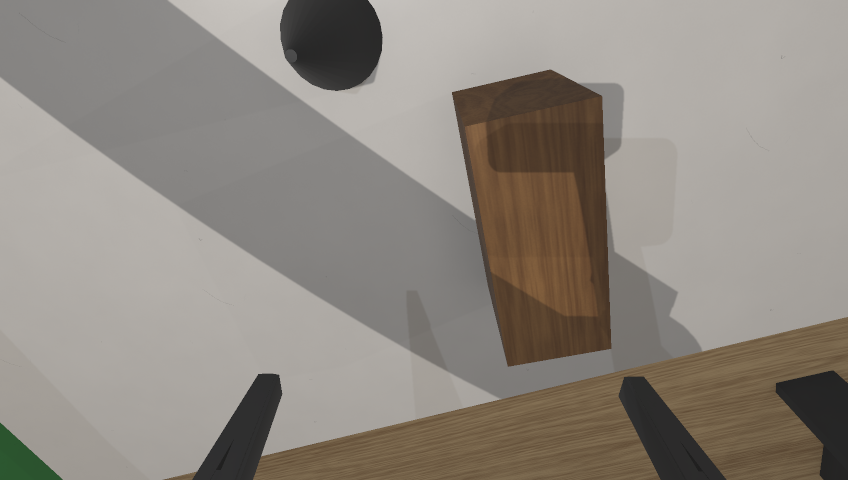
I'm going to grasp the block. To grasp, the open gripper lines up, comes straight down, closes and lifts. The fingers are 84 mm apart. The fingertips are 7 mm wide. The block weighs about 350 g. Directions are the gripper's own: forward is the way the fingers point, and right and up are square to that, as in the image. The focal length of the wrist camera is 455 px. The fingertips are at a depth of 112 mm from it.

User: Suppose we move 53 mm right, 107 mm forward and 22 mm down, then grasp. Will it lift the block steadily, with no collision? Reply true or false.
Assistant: true
